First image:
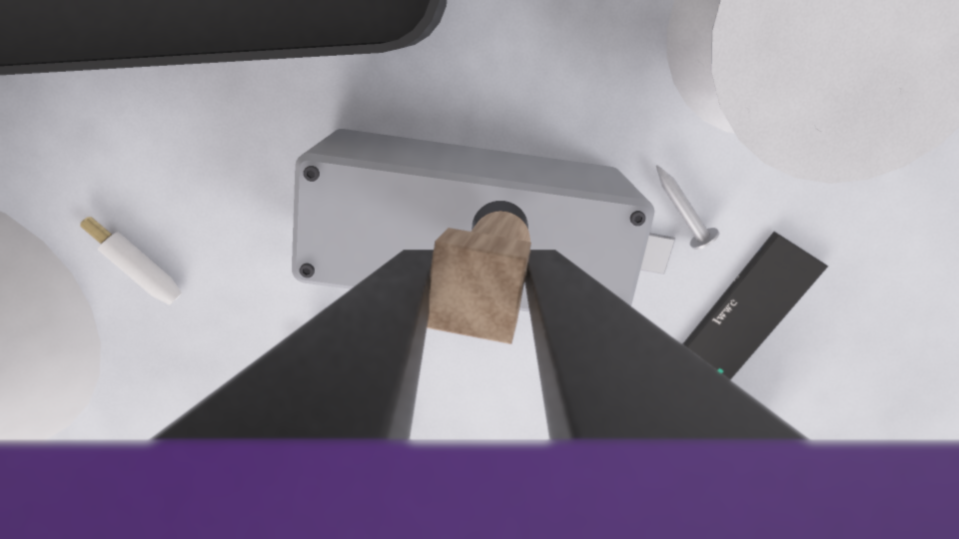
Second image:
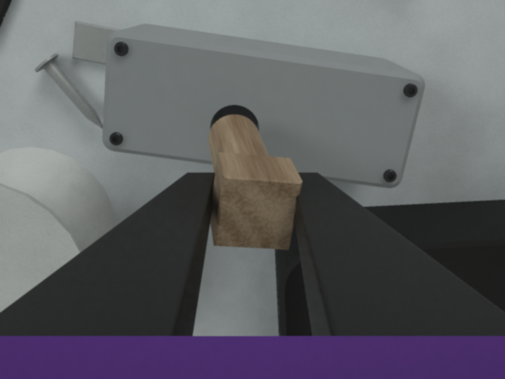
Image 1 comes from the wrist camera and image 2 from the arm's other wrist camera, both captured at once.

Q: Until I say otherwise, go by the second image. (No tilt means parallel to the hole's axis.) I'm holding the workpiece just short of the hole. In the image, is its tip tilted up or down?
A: Up

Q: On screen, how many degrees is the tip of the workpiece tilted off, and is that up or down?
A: 6°, up

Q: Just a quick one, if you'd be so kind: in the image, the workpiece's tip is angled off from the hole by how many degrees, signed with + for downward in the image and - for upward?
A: -6°

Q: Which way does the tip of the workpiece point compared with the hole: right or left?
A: Left

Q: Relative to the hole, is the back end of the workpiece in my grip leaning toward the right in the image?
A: Yes

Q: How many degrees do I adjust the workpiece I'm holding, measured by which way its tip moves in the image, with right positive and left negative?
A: 8°
